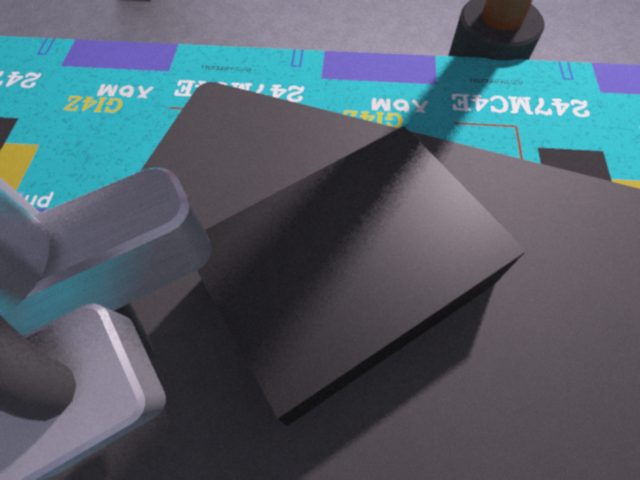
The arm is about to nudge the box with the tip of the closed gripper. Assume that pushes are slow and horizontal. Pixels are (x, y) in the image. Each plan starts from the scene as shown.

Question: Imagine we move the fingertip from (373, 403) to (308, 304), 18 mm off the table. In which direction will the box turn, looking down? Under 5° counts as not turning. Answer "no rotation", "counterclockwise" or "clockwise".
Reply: clockwise

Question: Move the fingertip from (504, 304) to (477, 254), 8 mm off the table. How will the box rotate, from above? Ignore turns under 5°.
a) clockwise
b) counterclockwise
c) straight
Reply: b

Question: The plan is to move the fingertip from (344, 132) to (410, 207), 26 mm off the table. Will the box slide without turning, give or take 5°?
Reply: No.

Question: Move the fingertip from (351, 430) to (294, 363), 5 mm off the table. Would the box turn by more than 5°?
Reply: Yes.

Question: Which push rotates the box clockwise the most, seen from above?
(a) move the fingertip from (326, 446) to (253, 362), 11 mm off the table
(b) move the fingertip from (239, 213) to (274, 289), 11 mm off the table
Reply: (a)

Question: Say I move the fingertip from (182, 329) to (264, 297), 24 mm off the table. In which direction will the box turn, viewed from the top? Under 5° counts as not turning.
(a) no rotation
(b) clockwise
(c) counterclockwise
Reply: a

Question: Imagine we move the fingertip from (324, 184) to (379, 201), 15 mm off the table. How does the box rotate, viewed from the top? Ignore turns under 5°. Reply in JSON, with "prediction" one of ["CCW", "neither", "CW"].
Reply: {"prediction": "CW"}
